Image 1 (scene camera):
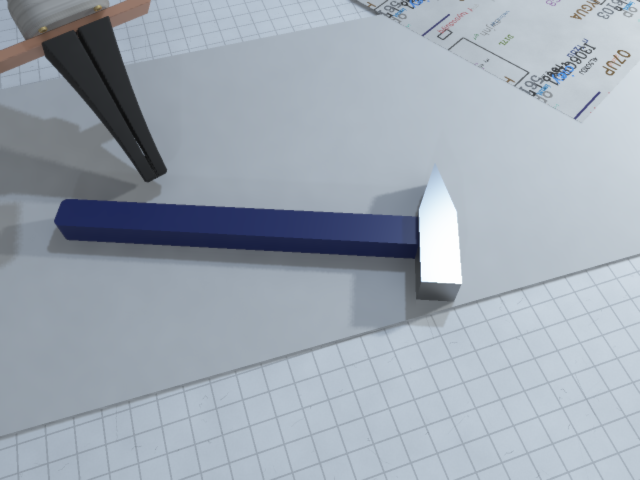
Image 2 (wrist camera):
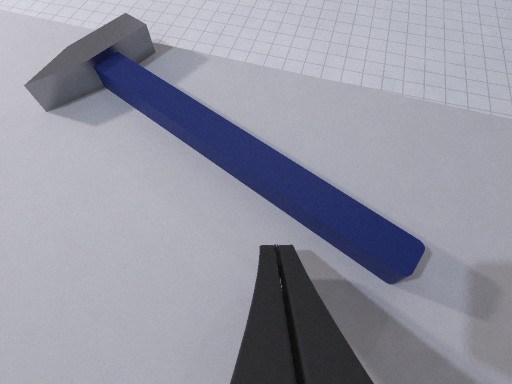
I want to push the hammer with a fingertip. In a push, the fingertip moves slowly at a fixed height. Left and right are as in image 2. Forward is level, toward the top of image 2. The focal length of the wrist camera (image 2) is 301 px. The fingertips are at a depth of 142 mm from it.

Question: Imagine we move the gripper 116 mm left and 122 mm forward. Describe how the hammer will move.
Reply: It slides along with almost no turn.
